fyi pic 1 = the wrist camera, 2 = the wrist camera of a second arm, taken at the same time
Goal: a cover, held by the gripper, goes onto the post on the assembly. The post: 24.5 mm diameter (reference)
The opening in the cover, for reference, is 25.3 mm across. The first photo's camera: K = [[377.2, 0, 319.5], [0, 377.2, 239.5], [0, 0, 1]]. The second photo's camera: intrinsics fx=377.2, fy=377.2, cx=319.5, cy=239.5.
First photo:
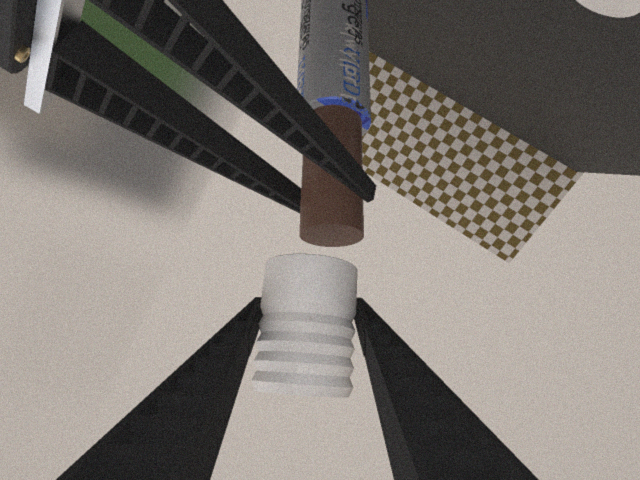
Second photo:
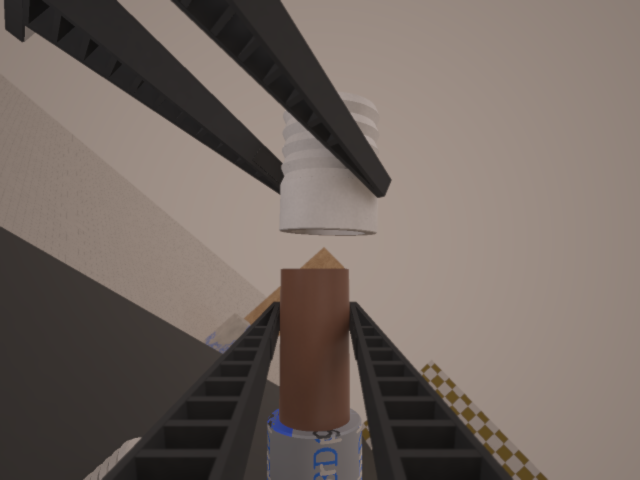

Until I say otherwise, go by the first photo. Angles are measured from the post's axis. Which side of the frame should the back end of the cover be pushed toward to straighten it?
Right
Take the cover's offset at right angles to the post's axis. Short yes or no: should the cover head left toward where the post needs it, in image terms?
No
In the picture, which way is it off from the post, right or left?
left
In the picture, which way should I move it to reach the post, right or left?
right
